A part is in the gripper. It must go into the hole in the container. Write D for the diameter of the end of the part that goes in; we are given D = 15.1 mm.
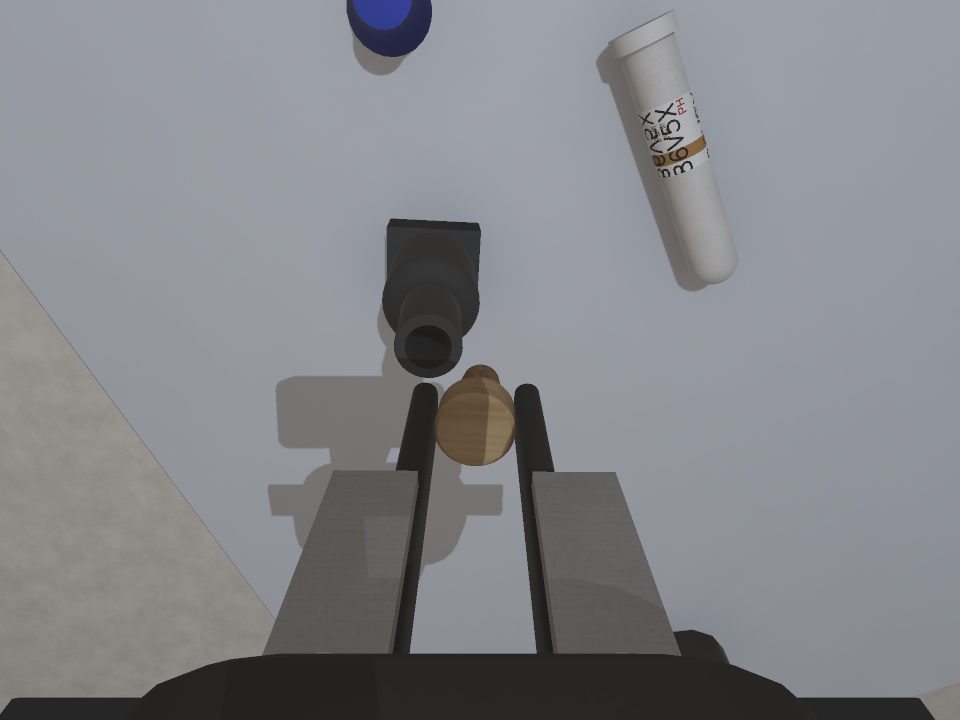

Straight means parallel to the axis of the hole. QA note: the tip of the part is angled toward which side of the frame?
Right
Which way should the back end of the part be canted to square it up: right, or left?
It should be canted right.
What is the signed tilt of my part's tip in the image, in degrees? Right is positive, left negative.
6.0°
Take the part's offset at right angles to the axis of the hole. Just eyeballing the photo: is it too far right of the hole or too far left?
It's too far right.
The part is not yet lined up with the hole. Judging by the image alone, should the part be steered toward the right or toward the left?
Toward the left
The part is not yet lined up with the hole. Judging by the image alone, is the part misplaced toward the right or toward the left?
Toward the right
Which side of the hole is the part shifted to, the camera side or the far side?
The far side, 7 mm.
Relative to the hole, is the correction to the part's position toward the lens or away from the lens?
Toward the lens
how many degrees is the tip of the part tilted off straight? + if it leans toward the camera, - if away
-3.8°
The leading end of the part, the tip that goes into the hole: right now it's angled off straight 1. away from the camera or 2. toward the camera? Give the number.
1
